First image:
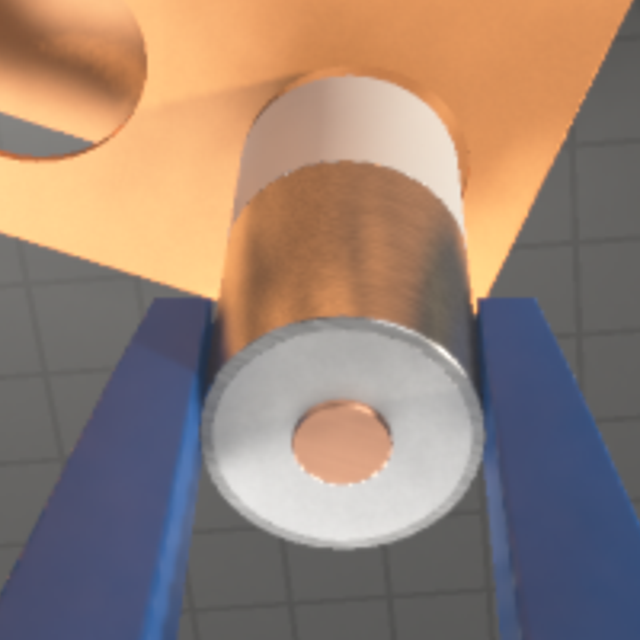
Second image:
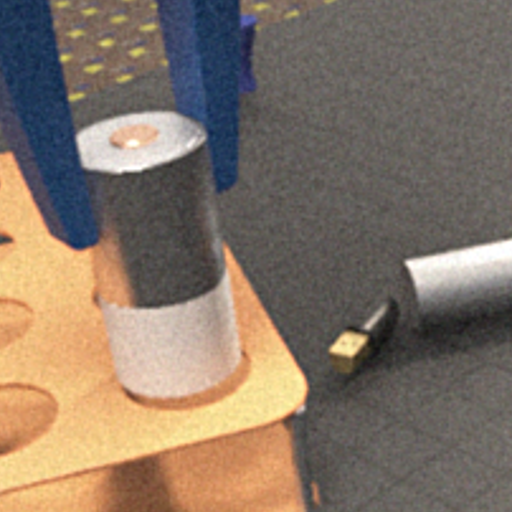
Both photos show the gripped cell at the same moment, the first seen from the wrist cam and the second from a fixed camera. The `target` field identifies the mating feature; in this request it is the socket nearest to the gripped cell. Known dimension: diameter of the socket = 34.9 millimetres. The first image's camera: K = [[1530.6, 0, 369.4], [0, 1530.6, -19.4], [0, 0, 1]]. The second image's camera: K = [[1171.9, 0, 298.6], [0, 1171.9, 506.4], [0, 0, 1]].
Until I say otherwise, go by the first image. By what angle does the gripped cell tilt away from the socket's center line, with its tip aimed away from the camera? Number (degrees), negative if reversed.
0
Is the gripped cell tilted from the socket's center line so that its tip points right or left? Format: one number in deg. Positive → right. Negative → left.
0
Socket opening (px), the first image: [355, 167]
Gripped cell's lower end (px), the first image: [349, 172]
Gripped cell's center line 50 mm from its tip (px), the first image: [343, 378]
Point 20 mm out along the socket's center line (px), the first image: [355, 238]
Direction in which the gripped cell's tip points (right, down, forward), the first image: [0.00, -0.38, 0.92]
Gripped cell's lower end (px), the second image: [178, 362]
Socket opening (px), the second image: [186, 373]
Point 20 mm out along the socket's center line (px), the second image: [173, 307]
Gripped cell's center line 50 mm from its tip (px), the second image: [143, 183]
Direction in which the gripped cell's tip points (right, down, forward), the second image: [0.10, 0.77, 0.63]
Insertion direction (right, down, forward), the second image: [0.10, 0.77, 0.63]
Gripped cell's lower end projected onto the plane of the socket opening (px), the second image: [180, 373]
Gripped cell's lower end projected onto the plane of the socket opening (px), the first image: [349, 161]
